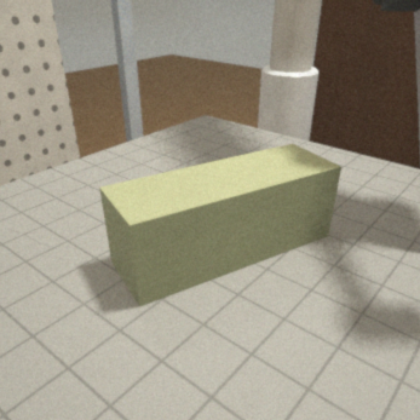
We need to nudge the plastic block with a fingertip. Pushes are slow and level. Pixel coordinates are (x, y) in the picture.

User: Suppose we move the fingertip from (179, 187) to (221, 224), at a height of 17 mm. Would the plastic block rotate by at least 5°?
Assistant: No
